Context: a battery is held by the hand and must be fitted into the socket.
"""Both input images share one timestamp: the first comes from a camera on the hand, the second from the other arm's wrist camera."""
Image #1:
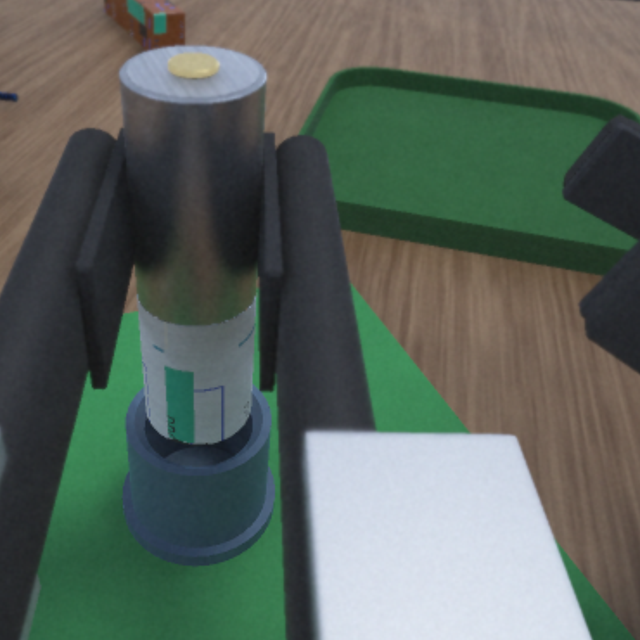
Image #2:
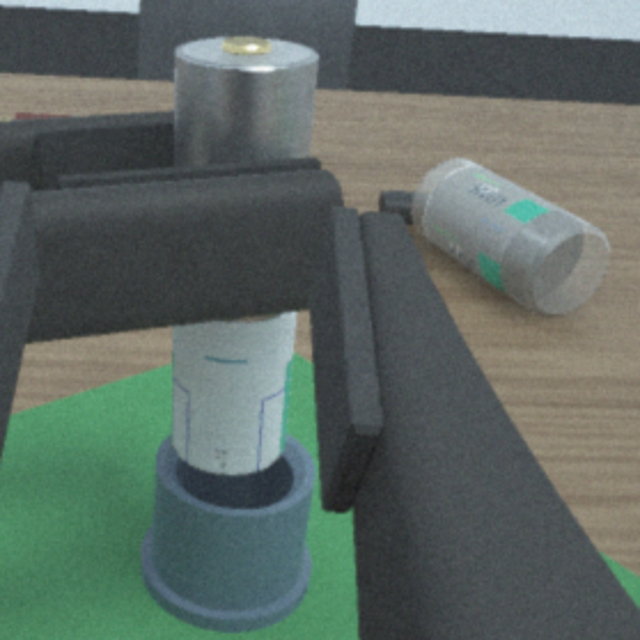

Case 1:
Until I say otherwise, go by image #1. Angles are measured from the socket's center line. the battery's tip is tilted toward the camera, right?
no

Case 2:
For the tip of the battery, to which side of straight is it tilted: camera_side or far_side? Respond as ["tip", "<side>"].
["tip", "far_side"]

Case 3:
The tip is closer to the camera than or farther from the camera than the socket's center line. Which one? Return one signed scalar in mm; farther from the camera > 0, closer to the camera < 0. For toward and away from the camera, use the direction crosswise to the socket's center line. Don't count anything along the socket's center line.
-2

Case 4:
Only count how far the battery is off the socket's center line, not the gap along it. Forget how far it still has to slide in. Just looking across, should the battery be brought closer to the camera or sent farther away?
farther away

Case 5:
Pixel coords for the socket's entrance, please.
(199, 417)

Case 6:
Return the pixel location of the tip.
(199, 404)

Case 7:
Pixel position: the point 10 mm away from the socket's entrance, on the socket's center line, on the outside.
(199, 381)

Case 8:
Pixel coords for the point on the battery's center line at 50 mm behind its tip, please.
(195, 190)

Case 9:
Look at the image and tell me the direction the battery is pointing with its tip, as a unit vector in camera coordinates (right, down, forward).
[-0.05, 0.81, 0.59]

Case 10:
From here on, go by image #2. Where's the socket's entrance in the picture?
(235, 463)

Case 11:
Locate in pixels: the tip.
(228, 440)

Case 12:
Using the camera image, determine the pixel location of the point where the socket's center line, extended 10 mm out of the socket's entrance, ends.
(240, 419)

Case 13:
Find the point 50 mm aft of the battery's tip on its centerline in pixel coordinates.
(240, 181)

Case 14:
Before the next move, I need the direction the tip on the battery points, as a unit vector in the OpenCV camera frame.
[-0.02, 0.88, 0.48]

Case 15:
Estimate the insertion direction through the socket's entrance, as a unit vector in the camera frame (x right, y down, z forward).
[-0.06, 0.88, 0.48]

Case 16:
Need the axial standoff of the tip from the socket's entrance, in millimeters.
6 mm

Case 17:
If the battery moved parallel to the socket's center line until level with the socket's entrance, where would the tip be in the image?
(225, 464)

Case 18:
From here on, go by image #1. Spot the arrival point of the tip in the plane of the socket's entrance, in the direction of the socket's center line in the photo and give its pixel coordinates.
(199, 424)
